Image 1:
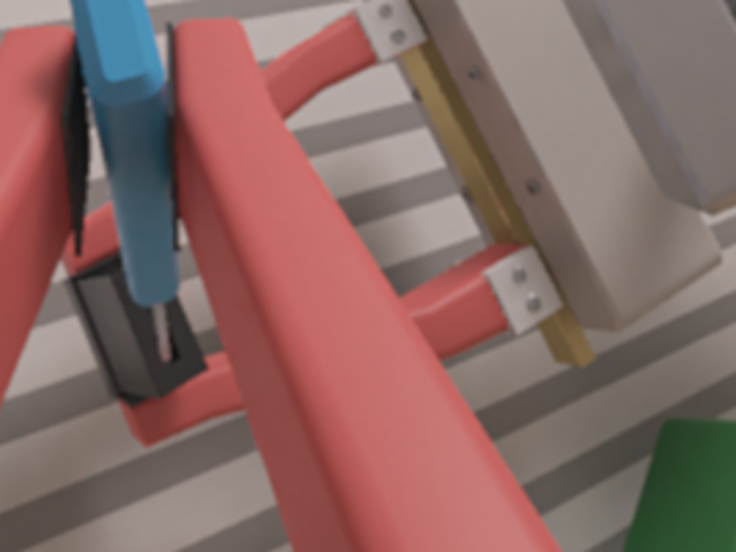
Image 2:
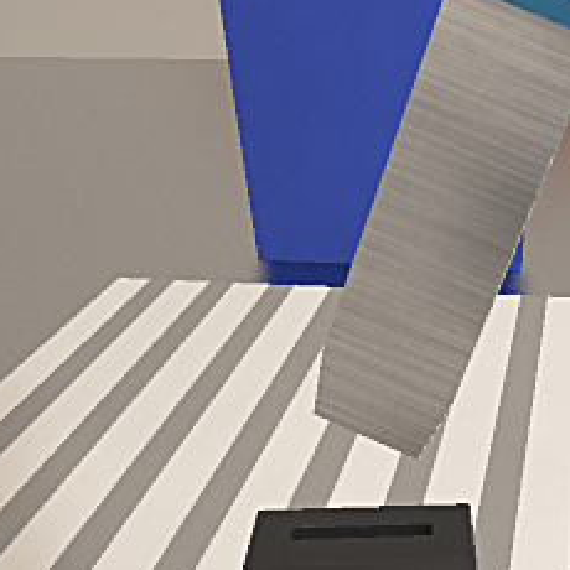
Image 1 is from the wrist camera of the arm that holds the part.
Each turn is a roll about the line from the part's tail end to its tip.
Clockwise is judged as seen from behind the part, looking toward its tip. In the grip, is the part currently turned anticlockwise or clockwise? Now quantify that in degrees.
Anticlockwise, 12°

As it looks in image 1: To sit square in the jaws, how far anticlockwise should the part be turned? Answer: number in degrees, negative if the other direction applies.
-12
